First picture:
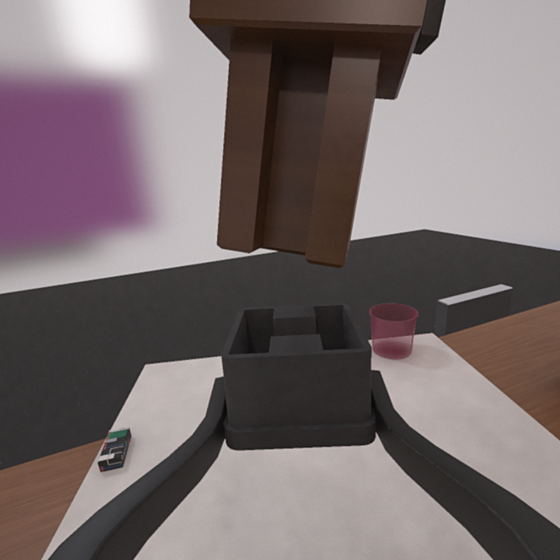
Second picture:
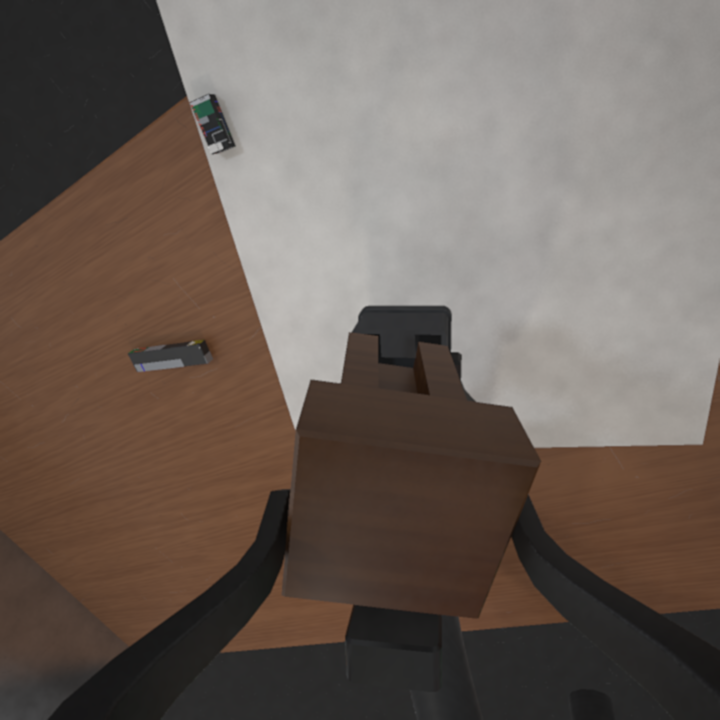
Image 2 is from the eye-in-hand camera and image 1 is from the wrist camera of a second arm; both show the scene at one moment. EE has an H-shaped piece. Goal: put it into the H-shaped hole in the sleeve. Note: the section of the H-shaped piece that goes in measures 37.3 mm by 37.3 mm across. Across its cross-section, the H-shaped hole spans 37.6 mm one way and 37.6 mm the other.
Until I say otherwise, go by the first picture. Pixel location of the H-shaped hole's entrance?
(294, 325)
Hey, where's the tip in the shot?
(290, 249)
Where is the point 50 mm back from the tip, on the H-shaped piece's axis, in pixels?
(311, 84)
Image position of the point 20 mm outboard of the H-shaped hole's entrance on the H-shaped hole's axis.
(291, 266)
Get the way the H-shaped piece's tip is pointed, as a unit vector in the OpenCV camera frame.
[-0.12, 0.96, 0.26]
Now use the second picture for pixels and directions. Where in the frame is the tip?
(390, 381)
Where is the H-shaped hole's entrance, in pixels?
(398, 373)
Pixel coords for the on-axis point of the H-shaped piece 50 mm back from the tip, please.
(394, 462)
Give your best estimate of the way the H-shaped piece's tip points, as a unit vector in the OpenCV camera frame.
[0.02, -0.44, 0.90]
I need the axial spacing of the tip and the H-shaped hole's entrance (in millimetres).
24 mm
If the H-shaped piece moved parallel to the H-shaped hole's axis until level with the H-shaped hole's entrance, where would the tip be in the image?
(398, 356)
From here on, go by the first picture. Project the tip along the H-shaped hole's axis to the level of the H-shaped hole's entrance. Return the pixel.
(294, 316)
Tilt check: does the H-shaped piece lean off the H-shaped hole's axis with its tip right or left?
left
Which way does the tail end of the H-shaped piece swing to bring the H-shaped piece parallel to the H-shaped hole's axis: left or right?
left
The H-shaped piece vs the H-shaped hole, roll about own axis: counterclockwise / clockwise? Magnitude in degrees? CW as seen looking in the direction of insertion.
clockwise, 12°
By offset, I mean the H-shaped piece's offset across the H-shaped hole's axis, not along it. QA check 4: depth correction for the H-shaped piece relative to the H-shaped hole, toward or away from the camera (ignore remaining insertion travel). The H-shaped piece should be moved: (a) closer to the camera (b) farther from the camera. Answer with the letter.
a
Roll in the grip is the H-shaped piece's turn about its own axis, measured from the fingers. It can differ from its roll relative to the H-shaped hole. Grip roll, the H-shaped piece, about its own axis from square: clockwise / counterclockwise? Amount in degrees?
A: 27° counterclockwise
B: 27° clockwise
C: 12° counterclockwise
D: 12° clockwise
D
